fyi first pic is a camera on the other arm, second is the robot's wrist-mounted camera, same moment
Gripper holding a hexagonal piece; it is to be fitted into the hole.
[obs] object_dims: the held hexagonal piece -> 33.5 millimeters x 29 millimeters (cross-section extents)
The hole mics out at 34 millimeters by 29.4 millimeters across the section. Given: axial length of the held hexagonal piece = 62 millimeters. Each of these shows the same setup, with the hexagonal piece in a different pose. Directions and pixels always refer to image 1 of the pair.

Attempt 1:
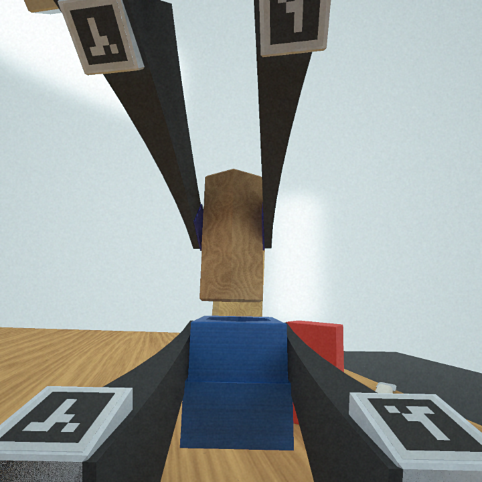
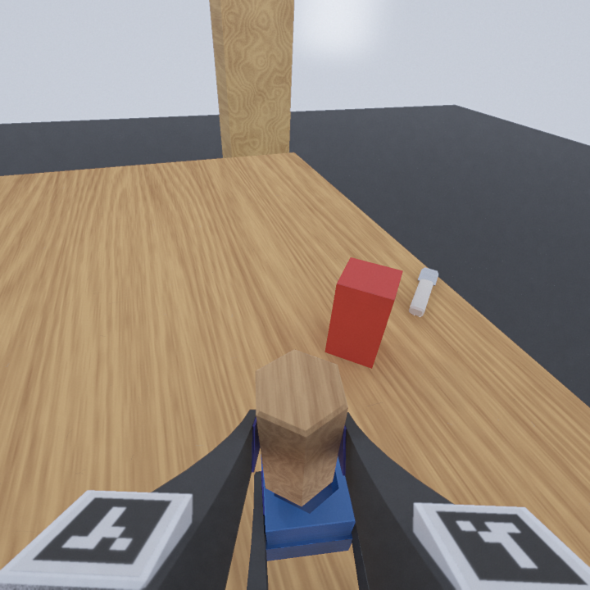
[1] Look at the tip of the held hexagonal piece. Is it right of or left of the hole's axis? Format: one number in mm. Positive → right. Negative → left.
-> -3.5
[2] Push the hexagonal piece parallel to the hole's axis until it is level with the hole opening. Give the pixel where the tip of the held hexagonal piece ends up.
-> [231, 318]

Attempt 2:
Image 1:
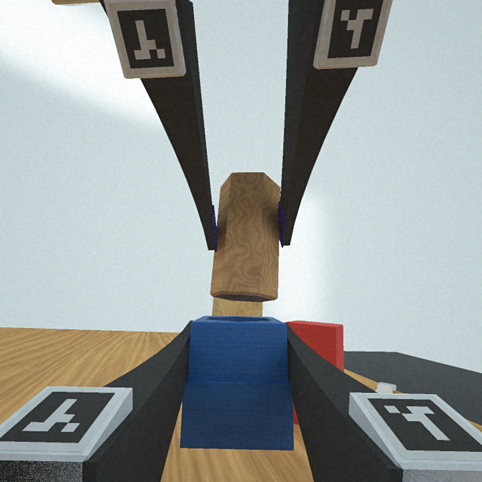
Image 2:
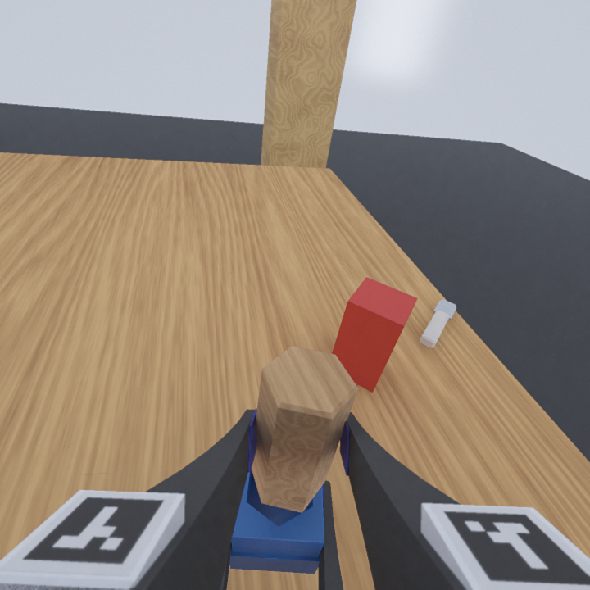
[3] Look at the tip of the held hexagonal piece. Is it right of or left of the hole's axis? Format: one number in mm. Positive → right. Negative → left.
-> 2.2
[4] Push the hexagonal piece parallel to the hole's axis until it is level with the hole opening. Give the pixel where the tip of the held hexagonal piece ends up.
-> [242, 318]

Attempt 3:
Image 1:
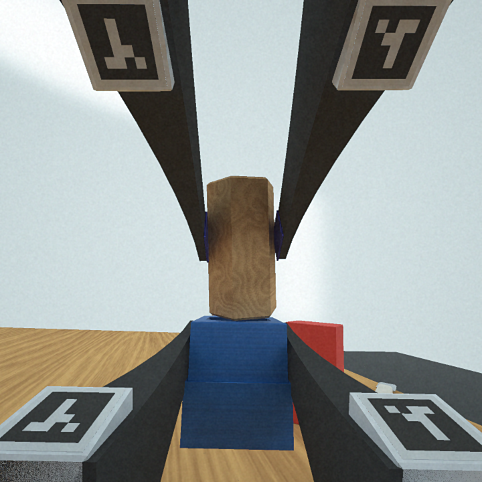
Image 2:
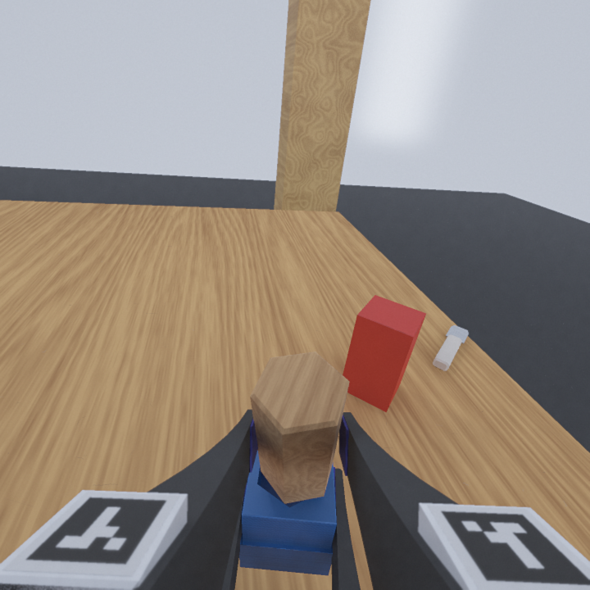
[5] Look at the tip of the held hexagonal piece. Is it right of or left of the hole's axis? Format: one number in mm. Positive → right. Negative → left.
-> 2.6
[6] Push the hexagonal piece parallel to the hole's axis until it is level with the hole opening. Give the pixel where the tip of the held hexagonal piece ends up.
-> [243, 318]

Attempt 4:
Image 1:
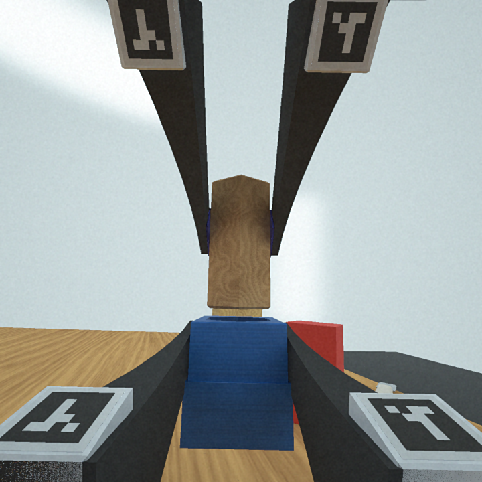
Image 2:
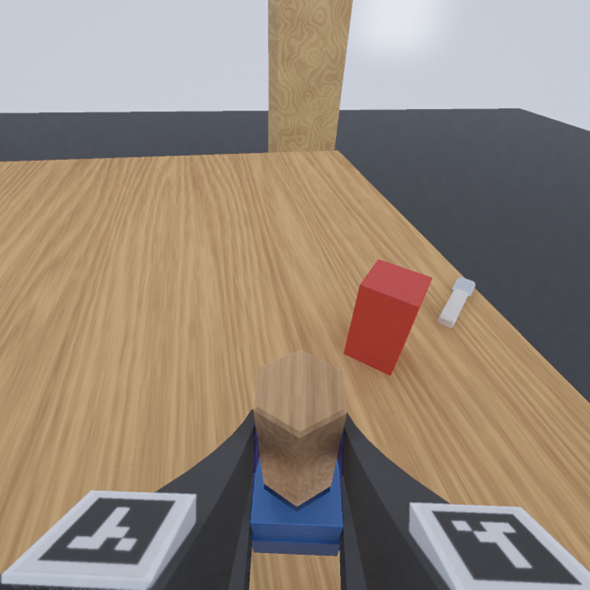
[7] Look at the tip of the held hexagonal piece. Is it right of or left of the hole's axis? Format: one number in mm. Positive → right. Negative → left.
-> 0.0
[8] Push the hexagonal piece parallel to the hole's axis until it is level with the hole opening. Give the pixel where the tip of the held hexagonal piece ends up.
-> [238, 318]

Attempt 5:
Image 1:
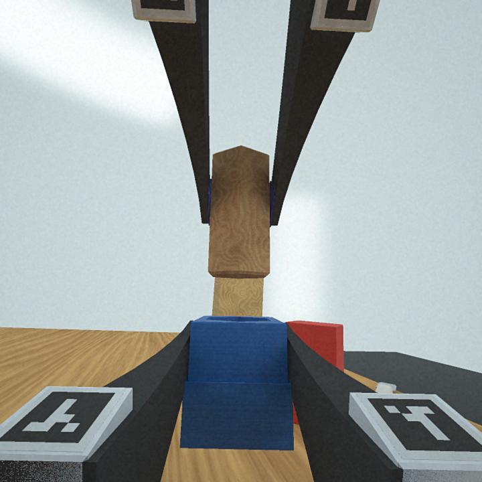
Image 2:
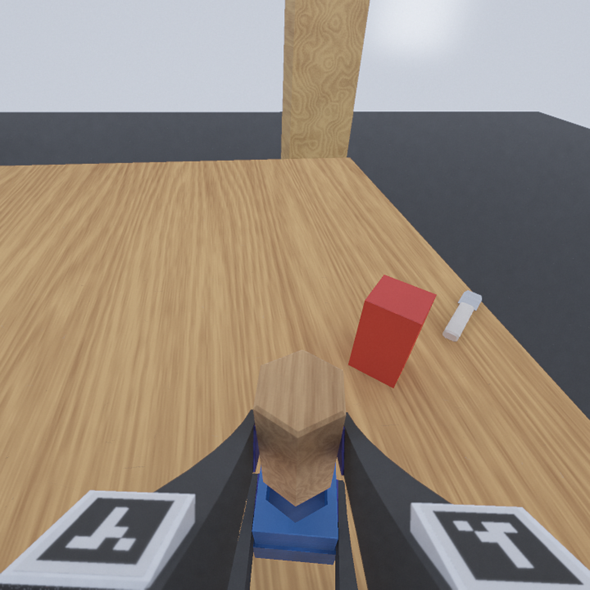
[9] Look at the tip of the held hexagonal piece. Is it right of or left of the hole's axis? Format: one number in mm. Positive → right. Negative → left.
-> -0.2
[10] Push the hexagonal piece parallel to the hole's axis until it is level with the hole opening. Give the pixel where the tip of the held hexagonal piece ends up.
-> [238, 318]
